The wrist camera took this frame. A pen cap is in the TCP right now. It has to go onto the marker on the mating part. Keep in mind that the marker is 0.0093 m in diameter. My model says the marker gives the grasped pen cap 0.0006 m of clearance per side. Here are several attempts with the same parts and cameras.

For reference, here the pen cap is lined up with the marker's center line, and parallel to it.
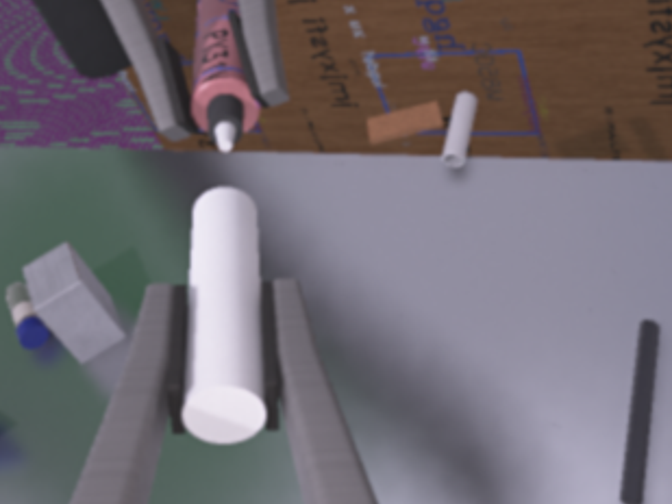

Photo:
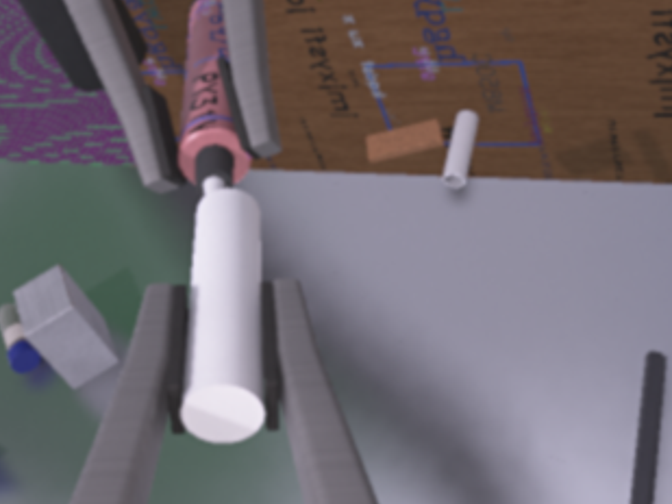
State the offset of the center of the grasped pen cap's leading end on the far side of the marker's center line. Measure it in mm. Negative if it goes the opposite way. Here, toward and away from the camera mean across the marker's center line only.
-4.2
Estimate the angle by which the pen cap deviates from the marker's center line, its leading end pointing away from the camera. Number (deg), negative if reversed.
+1
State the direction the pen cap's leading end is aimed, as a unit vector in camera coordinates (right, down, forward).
[0.00, -0.47, 0.88]

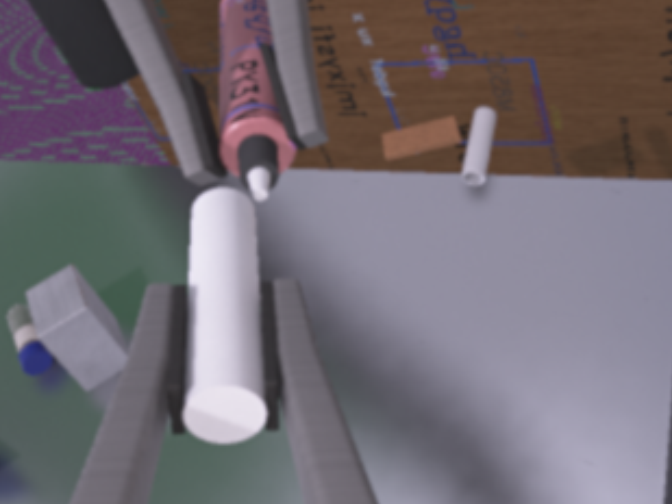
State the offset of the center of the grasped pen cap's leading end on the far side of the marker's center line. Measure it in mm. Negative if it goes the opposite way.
+2.4
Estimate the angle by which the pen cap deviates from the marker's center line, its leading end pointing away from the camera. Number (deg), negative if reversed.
0
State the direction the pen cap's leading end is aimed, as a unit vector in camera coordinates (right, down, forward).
[-0.03, -0.48, 0.88]

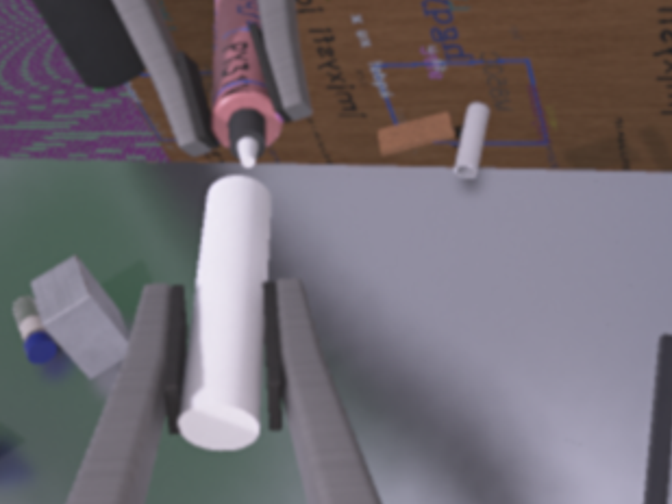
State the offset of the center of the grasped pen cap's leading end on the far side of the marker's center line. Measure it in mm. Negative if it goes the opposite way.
-3.8
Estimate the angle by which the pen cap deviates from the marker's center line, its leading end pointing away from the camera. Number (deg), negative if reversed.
-8
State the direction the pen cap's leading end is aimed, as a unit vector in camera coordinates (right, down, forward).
[0.06, -0.60, 0.80]

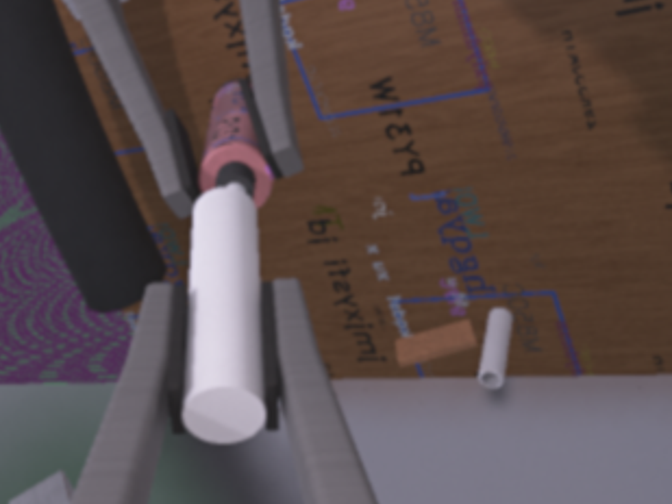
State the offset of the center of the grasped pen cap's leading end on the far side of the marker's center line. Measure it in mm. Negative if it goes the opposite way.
+0.2
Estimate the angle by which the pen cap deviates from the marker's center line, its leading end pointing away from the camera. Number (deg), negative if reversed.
-19
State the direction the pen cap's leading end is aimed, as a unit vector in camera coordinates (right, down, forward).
[-0.02, -0.48, 0.88]
